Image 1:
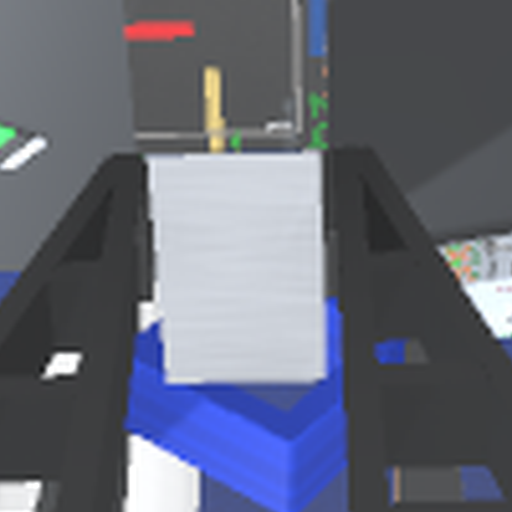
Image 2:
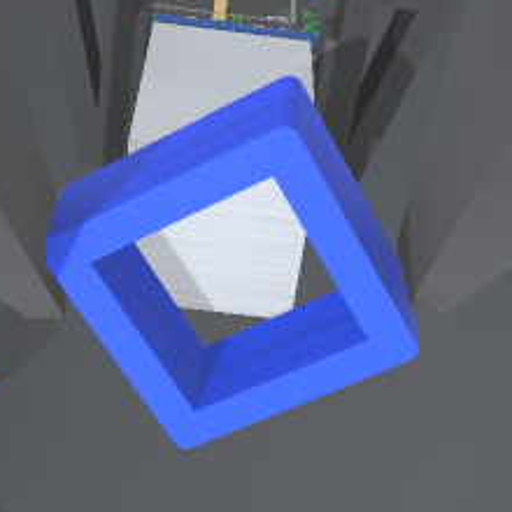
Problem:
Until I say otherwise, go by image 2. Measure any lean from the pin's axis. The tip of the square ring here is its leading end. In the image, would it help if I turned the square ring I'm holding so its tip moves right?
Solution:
No
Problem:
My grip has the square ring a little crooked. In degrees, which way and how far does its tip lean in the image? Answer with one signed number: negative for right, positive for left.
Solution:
-3°
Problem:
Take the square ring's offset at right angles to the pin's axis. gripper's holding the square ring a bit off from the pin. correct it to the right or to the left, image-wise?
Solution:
to the left
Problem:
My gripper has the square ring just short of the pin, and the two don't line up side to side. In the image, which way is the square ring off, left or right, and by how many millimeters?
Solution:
Right, 2.6 mm
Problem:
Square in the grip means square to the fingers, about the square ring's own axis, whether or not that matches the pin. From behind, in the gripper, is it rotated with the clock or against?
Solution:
against
